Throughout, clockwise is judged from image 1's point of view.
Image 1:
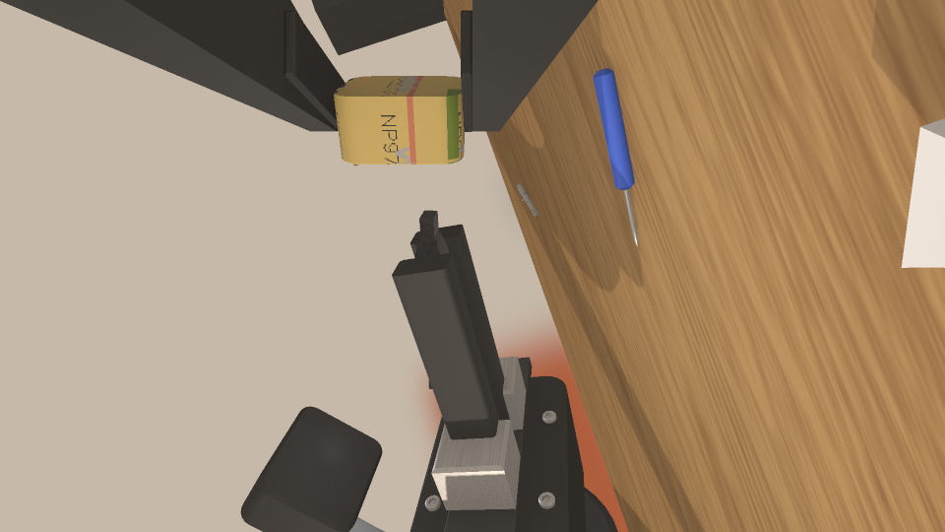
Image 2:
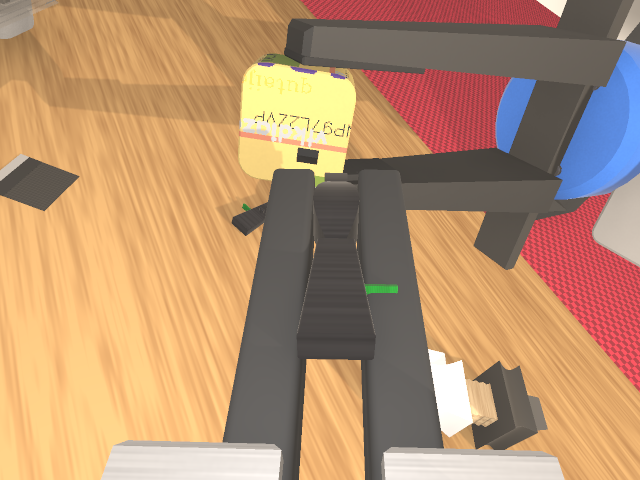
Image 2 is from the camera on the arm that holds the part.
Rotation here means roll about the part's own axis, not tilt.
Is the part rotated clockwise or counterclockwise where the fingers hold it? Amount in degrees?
0°
